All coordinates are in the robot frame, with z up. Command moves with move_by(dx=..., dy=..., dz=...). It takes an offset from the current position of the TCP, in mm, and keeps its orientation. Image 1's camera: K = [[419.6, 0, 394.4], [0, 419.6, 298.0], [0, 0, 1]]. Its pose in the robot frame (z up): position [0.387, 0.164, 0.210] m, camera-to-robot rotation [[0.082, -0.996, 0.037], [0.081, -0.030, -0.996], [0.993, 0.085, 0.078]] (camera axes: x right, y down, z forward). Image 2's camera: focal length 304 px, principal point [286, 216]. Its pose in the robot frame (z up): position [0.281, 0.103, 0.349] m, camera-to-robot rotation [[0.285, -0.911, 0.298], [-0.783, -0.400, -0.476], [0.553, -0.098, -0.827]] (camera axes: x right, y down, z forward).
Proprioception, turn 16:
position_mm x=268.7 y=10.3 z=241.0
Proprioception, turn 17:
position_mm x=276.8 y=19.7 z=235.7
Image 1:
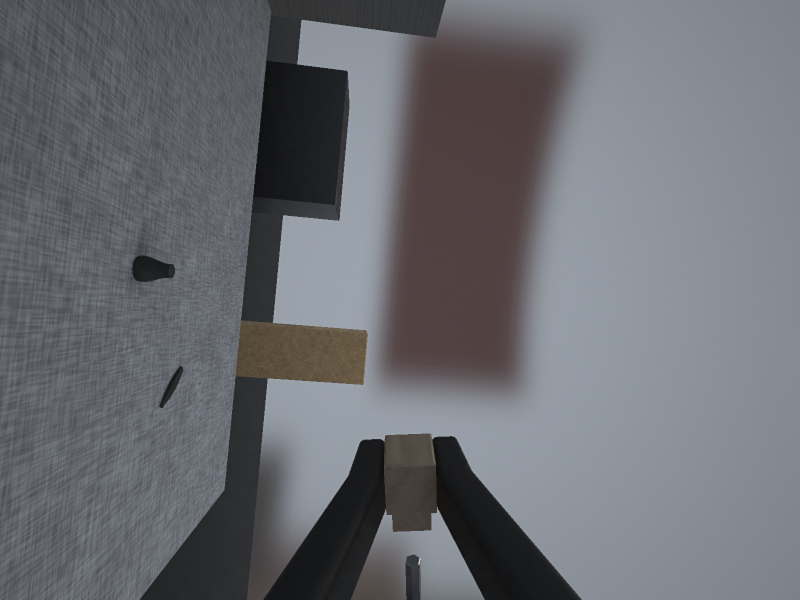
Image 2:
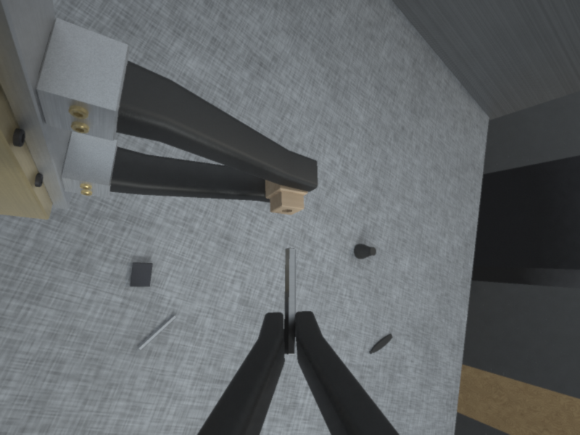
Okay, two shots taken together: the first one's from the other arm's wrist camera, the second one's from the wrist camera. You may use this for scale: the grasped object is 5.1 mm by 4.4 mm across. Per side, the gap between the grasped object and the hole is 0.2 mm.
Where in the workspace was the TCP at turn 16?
x=268.7 y=10.3 z=241.0
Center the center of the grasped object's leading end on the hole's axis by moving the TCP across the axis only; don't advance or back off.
move_by(dx=-0.4, dy=1.1, dz=-0.1)
